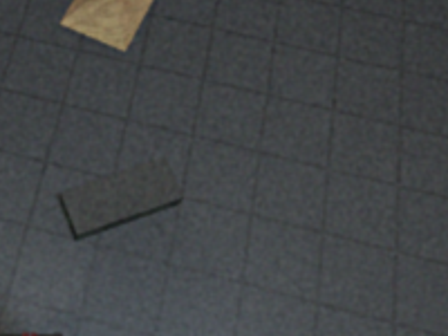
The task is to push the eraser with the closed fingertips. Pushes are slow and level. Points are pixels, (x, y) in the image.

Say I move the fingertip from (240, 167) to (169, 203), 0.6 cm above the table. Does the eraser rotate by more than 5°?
Yes
